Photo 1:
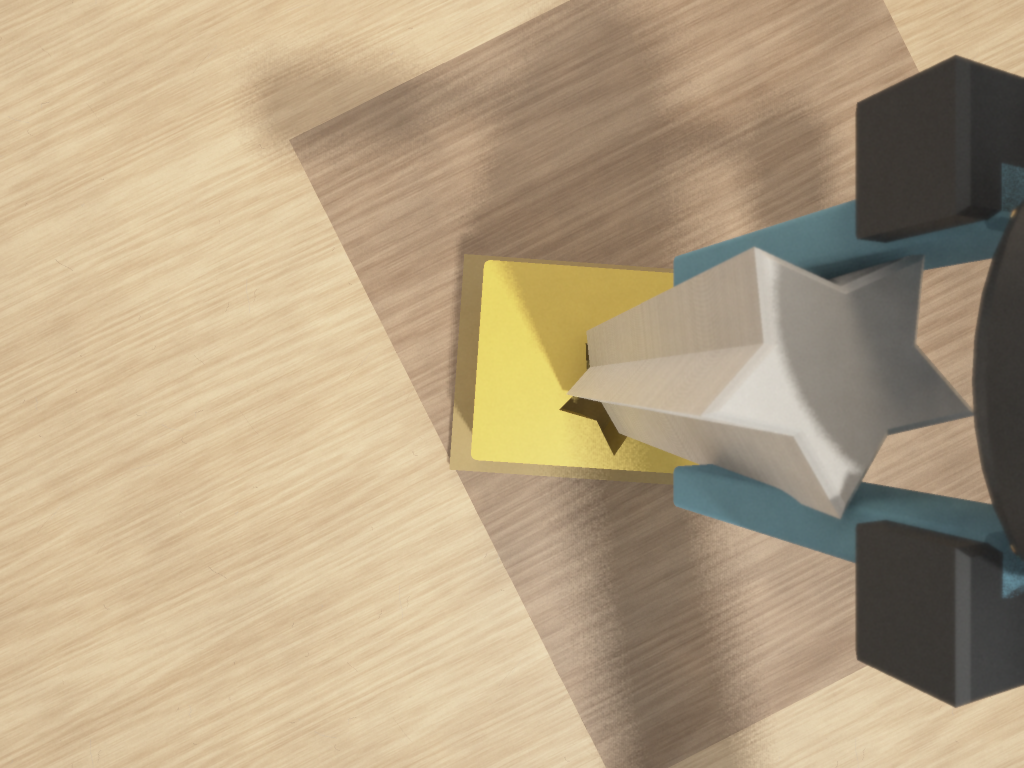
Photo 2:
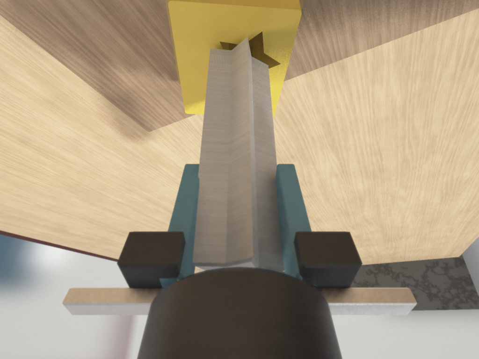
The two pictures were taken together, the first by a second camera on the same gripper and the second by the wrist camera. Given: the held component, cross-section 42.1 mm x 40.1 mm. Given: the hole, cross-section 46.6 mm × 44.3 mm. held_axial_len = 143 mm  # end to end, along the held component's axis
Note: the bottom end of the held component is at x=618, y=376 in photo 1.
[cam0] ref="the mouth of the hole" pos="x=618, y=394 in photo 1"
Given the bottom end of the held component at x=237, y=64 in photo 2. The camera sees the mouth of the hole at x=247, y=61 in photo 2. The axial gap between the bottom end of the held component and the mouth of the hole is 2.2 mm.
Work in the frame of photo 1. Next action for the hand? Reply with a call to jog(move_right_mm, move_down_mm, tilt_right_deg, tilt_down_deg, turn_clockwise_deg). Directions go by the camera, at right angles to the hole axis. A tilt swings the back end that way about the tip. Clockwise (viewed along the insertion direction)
jog(0.3, 7.2, -2, 0, 4)
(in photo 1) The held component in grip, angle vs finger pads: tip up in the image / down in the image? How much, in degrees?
0.0°
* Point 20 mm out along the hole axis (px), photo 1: x=628, y=396
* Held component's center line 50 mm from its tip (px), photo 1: x=656, y=375
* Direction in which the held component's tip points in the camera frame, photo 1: [-0.05, 0.00, 1.00]
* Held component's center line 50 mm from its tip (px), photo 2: x=236, y=116
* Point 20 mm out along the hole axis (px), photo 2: x=247, y=81
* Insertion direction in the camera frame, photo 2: [0.00, -0.87, 0.48]
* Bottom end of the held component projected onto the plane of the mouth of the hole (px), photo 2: x=237, y=62
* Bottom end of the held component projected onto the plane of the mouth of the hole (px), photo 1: x=617, y=376
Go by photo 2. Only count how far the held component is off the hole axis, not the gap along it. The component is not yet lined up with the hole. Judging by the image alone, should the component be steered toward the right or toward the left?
Toward the right
